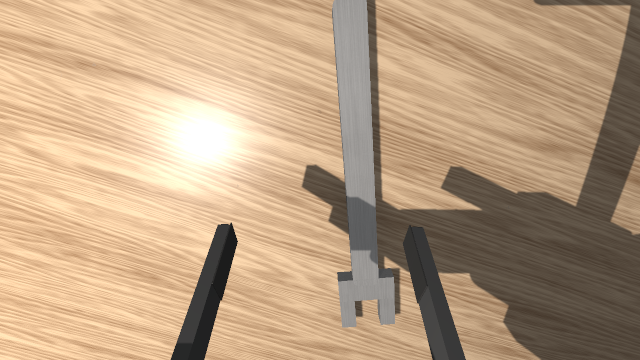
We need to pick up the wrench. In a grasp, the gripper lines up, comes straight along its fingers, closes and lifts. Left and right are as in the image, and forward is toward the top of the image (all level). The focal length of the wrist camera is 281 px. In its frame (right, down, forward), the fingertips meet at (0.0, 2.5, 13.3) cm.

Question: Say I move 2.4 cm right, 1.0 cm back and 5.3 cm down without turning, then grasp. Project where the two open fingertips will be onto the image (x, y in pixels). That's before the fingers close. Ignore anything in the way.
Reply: (295, 207) and (417, 209)

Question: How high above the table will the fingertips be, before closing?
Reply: 1.3 cm

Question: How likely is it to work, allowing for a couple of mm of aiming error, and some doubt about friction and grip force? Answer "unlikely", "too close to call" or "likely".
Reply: too close to call

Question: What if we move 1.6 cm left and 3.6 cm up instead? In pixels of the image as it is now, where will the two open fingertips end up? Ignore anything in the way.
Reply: (160, 281) and (390, 284)

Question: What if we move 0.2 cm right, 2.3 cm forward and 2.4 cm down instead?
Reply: (247, 172) and (400, 174)
